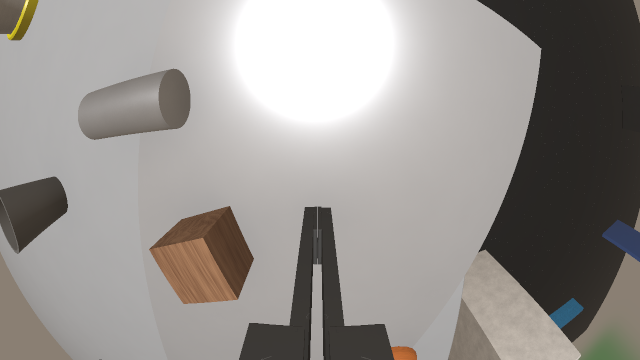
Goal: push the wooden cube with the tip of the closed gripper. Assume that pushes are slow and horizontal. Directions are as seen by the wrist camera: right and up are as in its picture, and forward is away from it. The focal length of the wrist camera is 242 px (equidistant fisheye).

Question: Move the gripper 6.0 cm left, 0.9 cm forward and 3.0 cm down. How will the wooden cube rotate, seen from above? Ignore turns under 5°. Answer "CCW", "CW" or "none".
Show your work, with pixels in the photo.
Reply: The push goes from (317, 222) to (234, 259).
In the photo, it goes mostly left.
The center of mass is at (204, 255). Projected to the push's height, it's at (211, 246).
The push's line passes below the center of mass.
Pushing left, below the center of mass, turns it clockwise.
Answer: CW
